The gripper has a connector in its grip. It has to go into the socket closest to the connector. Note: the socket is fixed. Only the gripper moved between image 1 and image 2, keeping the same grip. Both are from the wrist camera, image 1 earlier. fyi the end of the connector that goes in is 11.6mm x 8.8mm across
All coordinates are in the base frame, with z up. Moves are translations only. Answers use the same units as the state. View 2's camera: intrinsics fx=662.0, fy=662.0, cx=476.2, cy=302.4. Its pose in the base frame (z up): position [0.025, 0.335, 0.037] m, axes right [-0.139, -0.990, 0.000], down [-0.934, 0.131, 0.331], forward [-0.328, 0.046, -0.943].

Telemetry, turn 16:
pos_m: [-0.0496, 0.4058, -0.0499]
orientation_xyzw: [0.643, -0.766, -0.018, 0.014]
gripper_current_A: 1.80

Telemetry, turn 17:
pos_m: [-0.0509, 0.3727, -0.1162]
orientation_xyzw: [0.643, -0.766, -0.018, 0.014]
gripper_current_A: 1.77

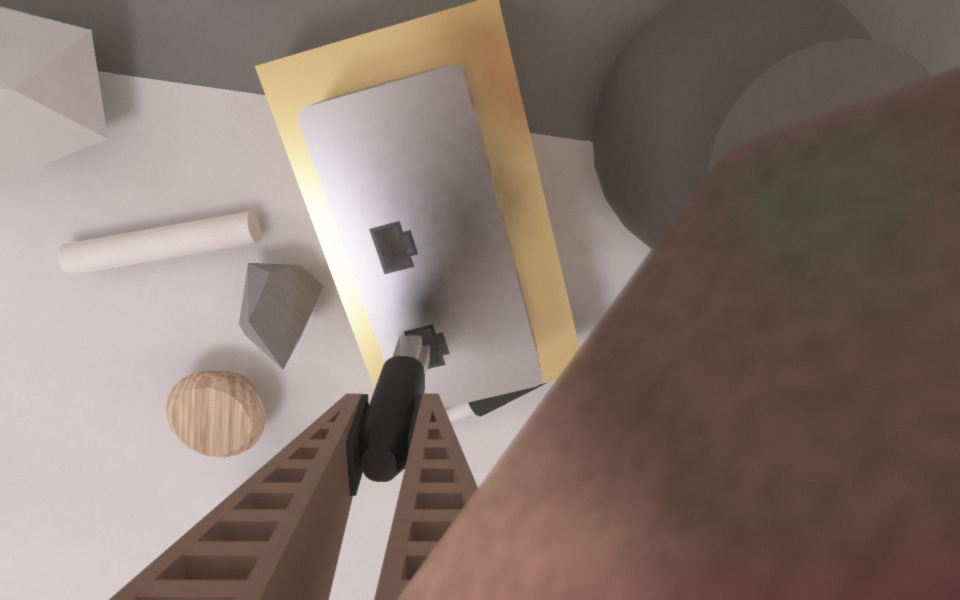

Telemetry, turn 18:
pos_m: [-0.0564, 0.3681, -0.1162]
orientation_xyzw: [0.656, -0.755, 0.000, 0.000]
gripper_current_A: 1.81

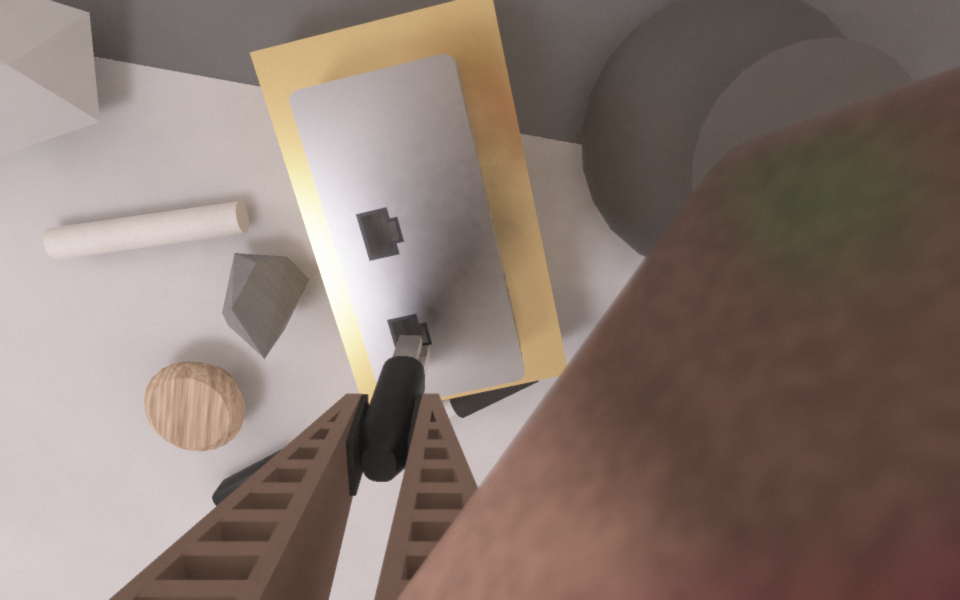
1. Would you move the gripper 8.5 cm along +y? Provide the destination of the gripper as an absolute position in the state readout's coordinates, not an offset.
[-0.0564, 0.4531, -0.1162]
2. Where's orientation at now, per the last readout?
[0.656, -0.755, 0.000, 0.000]
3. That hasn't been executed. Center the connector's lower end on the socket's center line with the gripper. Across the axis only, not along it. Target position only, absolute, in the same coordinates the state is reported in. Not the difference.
[-0.0520, 0.3686, -0.1162]
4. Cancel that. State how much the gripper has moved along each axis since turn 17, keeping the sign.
[-0.0055, -0.0046, 0.0000]
